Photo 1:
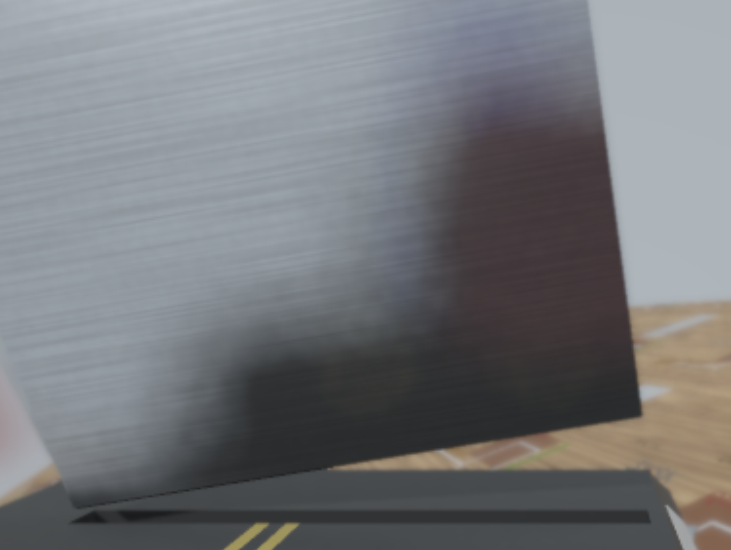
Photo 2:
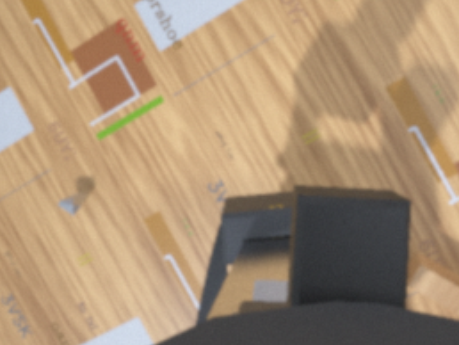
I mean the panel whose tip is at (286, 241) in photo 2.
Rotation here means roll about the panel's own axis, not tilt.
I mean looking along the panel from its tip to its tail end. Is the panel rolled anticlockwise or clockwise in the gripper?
Clockwise
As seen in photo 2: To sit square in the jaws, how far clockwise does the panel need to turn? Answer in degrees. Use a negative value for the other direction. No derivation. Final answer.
7
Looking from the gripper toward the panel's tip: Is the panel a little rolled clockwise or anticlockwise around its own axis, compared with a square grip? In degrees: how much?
7° anticlockwise
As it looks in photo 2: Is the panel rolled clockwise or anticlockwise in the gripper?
Anticlockwise
